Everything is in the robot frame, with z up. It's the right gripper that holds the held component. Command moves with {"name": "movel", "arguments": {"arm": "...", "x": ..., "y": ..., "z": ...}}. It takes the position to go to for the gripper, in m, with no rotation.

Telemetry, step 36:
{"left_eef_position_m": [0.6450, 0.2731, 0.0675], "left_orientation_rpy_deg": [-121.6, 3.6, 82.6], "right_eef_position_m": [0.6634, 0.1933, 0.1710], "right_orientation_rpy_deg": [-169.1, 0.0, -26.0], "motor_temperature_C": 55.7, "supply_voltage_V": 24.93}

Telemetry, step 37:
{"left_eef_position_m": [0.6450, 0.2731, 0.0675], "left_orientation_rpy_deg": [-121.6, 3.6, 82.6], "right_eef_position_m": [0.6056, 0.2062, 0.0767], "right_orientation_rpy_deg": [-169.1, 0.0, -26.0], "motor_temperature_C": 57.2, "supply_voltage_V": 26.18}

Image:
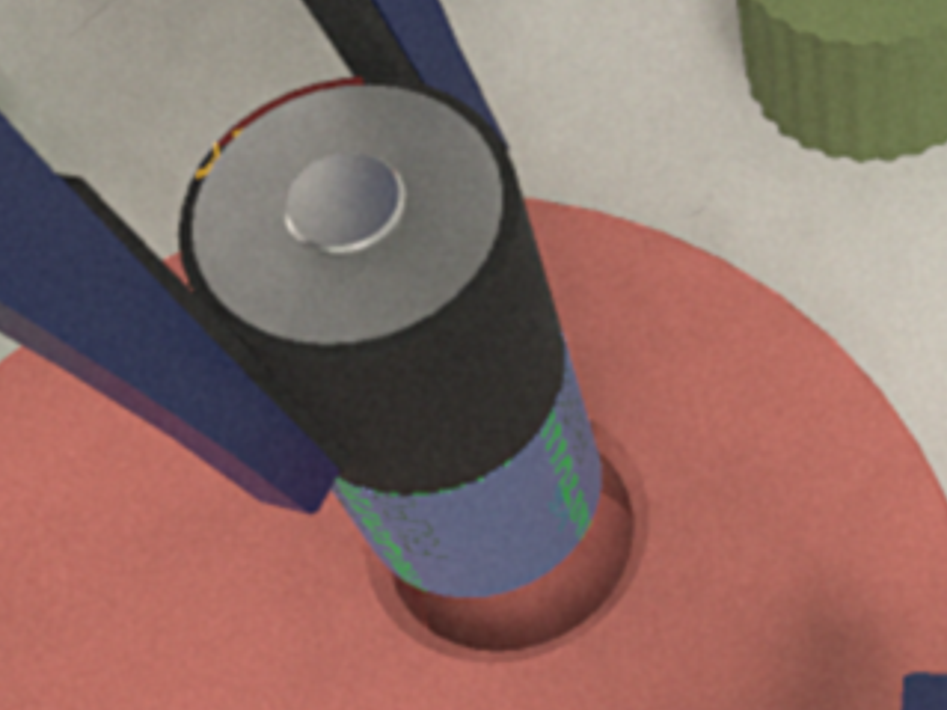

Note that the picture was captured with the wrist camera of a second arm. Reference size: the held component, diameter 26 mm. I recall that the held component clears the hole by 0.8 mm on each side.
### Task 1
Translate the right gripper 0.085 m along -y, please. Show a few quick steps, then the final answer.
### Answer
Now at [0.6056, 0.2062, 0.0767]
Move by [0.0000, -0.0850, 0.0000]
x: 0.6056 + 0.0000 = 0.6056
y: 0.2062 - 0.0850 = 0.1212
z: 0.0767 + 0.0000 = 0.0767
Answer: {"name": "movel", "arguments": {"arm": "right", "x": 0.6056, "y": 0.1212, "z": 0.0767}}
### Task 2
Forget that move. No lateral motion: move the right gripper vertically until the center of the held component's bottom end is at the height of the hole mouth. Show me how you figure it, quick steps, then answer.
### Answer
Now at [0.6056, 0.2062, 0.0767]
Move by [0.0000, 0.0000, -0.0061]
x: 0.6056 + 0.0000 = 0.6056
y: 0.2062 + 0.0000 = 0.2062
z: 0.0767 - 0.0061 = 0.0706
Answer: {"name": "movel", "arguments": {"arm": "right", "x": 0.6056, "y": 0.2062, "z": 0.0706}}
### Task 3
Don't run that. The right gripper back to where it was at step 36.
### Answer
{"name": "movel", "arguments": {"arm": "right", "x": 0.6634, "y": 0.1933, "z": 0.1710}}
